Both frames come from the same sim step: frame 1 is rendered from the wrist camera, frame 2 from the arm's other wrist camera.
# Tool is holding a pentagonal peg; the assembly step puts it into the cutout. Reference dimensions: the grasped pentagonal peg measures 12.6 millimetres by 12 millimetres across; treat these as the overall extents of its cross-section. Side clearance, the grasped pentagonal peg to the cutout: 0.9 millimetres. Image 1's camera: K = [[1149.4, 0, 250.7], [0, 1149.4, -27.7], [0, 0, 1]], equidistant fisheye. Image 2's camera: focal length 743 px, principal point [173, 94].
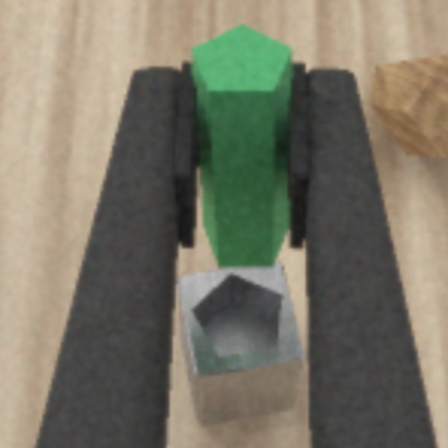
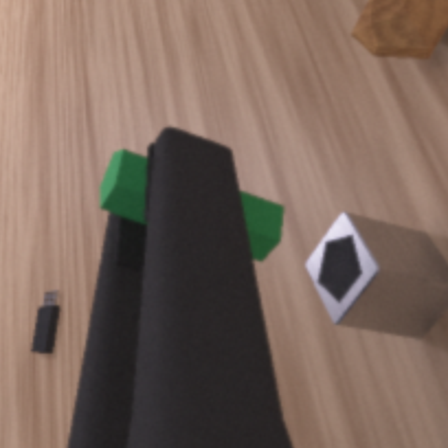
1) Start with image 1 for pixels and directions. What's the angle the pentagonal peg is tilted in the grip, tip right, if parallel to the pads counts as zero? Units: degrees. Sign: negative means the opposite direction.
+0.8
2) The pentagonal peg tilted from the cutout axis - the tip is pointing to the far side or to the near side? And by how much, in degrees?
9.5 deg to the near side
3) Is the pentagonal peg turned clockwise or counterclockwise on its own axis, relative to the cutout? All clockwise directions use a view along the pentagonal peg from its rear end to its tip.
Clockwise
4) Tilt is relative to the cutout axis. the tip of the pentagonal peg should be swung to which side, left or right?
left
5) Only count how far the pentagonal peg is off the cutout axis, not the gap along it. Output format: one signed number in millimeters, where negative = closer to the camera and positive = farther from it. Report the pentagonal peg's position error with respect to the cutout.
5.0
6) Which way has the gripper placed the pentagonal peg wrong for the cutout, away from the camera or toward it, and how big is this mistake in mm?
Away from the camera, 5.0 mm.
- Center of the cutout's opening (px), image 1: [239, 316]
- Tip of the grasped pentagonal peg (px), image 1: [246, 238]
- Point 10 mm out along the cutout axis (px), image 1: [241, 289]
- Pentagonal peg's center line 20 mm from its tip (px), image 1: [243, 146]
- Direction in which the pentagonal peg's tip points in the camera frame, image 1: [0.01, 0.77, 0.63]
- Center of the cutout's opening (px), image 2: [339, 266]
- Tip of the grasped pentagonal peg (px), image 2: [269, 231]
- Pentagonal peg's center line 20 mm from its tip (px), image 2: [183, 201]
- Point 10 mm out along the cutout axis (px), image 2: [301, 258]
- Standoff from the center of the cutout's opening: 17.0 mm
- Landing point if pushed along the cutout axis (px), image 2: [334, 245]
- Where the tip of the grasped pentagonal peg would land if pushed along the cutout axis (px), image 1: [243, 287]
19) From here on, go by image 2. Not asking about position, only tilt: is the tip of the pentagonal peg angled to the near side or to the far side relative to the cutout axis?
Near side
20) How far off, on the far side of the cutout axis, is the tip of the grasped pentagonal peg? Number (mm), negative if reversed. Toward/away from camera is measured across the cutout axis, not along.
+2.9
